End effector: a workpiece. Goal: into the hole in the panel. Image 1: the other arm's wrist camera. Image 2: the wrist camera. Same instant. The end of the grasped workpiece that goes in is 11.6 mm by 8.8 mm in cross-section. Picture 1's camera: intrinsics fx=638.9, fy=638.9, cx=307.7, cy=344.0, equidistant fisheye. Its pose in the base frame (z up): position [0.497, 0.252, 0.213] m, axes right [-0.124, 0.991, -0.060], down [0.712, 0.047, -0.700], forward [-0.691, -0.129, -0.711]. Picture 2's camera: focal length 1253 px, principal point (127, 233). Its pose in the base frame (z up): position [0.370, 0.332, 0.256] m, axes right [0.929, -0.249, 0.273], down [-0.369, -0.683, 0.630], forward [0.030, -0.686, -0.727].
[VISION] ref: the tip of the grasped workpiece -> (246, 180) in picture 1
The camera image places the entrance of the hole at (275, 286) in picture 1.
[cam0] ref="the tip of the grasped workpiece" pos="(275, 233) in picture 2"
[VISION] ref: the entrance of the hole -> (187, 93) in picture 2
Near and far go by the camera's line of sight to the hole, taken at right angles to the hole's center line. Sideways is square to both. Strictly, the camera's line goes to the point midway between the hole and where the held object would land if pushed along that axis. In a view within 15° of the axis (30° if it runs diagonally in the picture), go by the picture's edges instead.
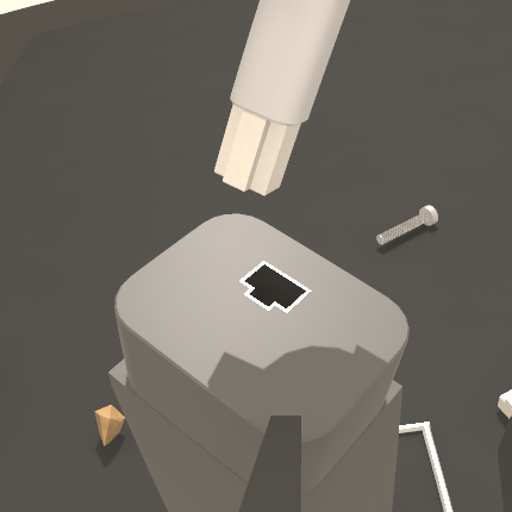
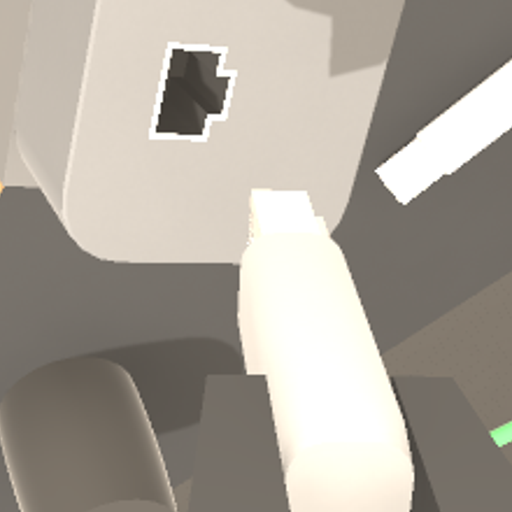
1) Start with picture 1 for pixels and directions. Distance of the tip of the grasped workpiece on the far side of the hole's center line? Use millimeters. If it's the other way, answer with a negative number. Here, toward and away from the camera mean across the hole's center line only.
+2.5
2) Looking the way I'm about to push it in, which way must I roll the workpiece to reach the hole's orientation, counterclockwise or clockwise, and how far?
Clockwise, 9.7°.
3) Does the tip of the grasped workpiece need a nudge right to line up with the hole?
yes
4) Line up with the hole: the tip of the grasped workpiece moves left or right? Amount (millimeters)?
right, 7.7 mm
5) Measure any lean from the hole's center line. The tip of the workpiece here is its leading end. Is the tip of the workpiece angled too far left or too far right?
Too far left
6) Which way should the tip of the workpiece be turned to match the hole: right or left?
Right
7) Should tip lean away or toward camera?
away
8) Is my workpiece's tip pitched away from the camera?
No.
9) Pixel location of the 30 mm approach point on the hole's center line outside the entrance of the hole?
(286, 181)
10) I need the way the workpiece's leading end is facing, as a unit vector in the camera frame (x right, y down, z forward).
[-0.31, 0.76, 0.58]
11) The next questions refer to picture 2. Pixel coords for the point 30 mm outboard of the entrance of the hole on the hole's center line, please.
(279, 184)
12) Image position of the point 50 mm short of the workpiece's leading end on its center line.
(337, 471)
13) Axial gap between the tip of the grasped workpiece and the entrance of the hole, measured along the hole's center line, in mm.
27.5 mm
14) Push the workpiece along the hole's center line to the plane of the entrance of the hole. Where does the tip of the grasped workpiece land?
(193, 145)
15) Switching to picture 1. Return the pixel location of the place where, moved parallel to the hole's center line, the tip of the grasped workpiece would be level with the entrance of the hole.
(241, 275)
